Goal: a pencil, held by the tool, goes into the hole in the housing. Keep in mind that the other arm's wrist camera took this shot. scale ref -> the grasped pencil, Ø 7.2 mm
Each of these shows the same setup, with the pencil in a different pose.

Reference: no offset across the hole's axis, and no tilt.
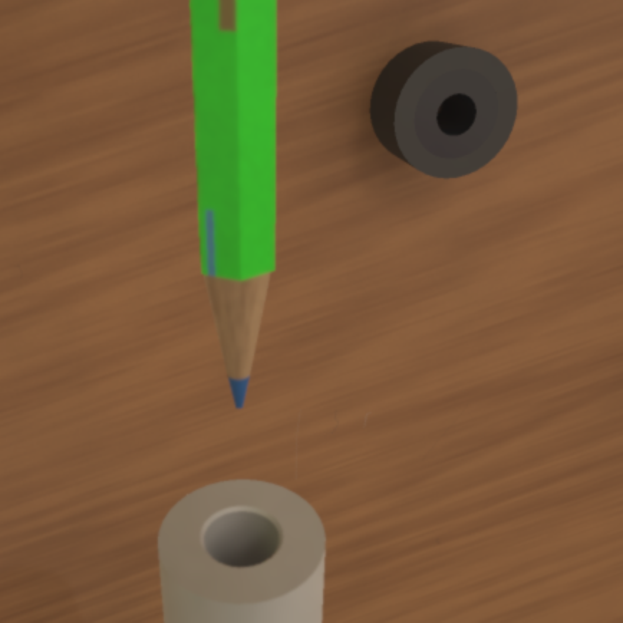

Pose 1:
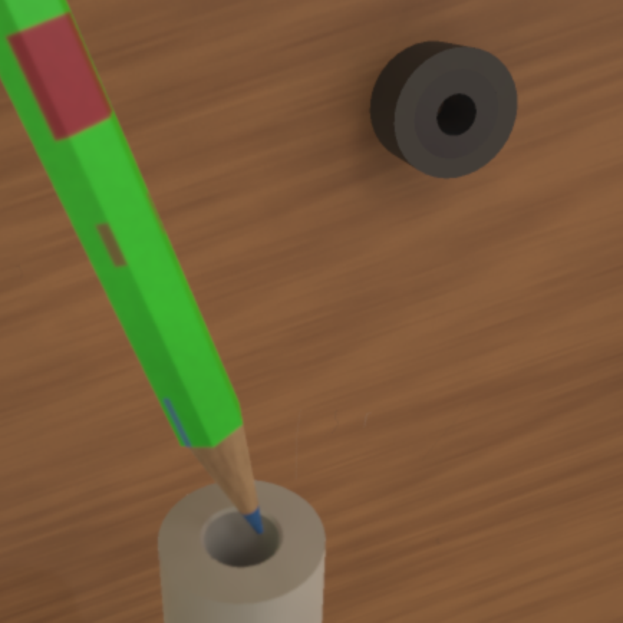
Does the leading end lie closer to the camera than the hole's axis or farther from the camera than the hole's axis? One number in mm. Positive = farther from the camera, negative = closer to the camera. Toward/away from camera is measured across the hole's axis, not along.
0.2
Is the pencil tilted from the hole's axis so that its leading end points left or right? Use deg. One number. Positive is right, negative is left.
19
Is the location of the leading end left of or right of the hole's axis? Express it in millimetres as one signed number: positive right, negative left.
1.9
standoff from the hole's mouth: 0.3 mm

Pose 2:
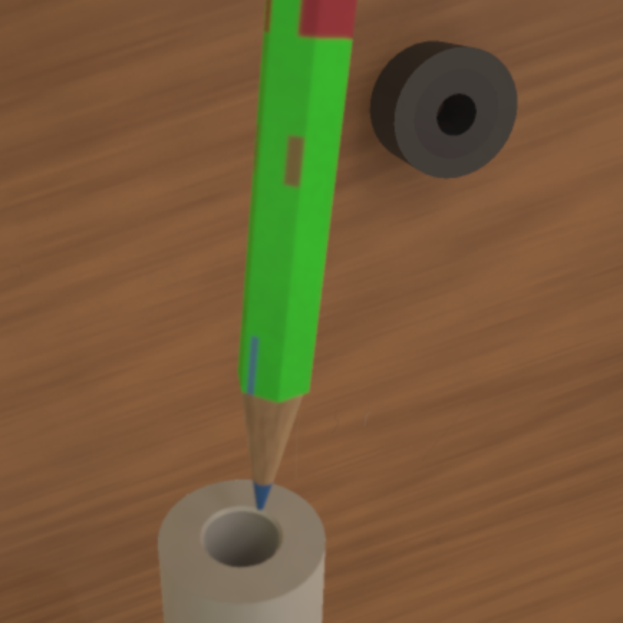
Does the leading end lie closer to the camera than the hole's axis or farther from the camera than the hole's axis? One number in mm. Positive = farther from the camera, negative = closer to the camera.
-1.2
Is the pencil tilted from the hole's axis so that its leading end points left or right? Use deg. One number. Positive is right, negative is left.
-5
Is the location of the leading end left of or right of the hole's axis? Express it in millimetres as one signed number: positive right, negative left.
1.9
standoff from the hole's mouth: 4.7 mm

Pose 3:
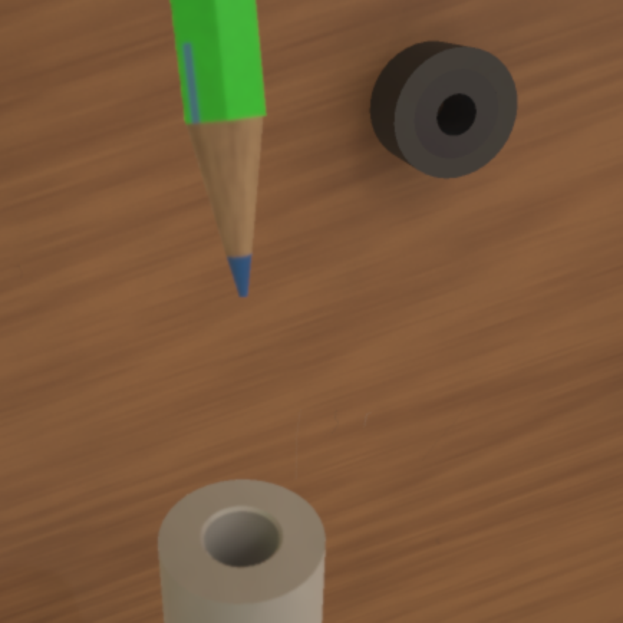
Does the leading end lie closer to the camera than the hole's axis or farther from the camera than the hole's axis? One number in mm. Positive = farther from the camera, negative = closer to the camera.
-2.7
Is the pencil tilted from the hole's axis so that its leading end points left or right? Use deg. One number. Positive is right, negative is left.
5
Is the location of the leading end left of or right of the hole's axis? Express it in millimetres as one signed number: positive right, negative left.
0.5
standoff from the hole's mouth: 29.0 mm

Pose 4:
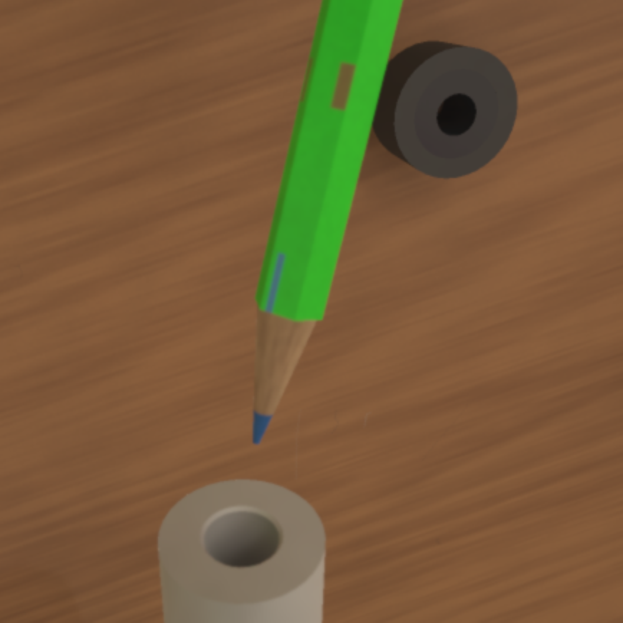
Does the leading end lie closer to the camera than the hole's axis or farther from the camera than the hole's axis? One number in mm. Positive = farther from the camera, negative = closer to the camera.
3.0
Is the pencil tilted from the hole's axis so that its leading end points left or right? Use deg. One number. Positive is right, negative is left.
-13
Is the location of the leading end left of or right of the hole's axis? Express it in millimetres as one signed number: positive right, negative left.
1.6
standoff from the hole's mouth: 9.5 mm

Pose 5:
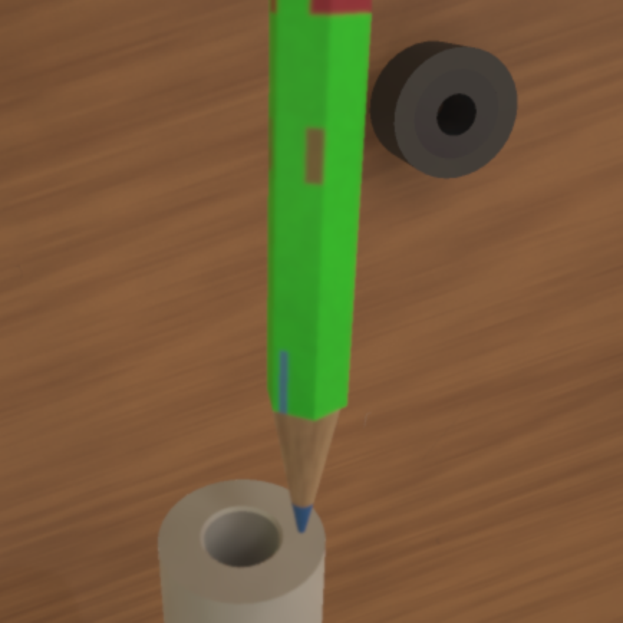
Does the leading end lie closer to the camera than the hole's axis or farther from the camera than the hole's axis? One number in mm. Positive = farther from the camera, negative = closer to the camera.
-5.9
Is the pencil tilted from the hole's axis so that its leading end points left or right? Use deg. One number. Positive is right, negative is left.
0
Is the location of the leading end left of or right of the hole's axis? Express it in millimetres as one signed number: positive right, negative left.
5.9
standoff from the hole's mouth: 6.4 mm

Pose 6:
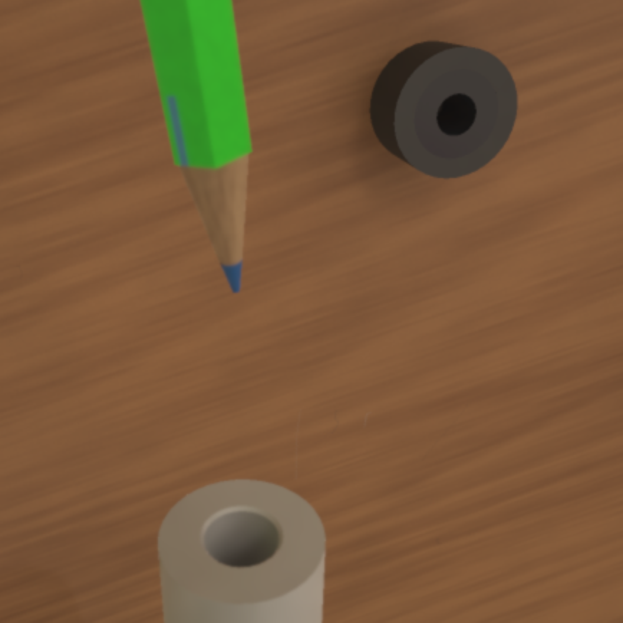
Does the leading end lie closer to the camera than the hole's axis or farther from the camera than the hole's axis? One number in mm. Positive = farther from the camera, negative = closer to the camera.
3.5
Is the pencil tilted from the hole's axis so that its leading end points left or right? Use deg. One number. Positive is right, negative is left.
7
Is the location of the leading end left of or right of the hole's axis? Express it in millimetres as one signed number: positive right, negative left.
-0.1
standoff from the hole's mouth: 26.7 mm

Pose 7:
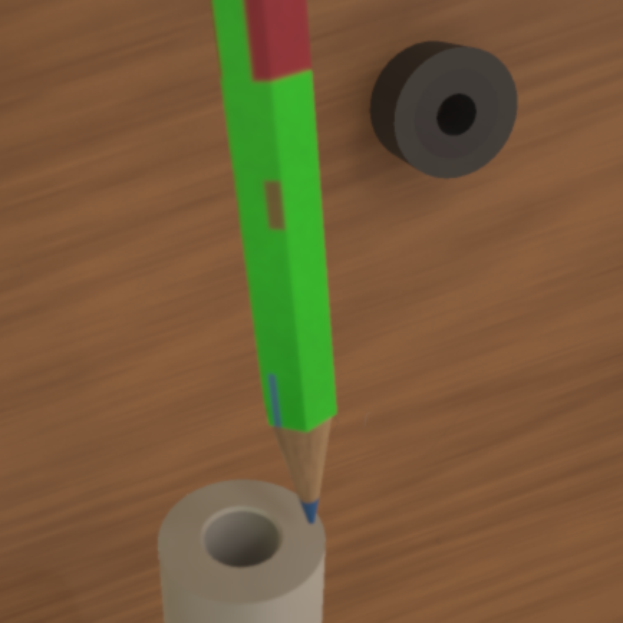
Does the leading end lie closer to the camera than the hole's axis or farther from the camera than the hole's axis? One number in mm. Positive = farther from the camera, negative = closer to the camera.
-0.8
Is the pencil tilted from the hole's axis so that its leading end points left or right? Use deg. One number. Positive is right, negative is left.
6
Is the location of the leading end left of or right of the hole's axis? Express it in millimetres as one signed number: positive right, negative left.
7.2
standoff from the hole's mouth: 2.8 mm
